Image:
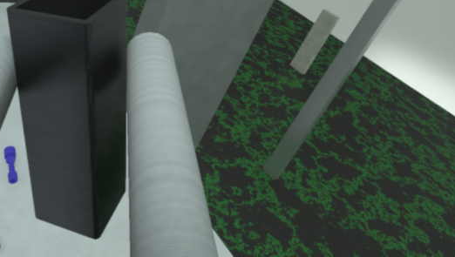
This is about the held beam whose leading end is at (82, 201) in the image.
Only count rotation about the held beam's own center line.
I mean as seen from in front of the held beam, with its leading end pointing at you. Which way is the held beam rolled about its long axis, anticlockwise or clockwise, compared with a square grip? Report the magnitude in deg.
anticlockwise, 23 degrees
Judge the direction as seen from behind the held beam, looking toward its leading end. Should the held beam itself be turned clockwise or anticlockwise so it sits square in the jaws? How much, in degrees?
anticlockwise, 23 degrees
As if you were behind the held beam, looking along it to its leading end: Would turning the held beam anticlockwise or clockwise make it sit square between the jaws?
anticlockwise
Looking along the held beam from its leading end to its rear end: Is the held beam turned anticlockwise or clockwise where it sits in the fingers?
anticlockwise
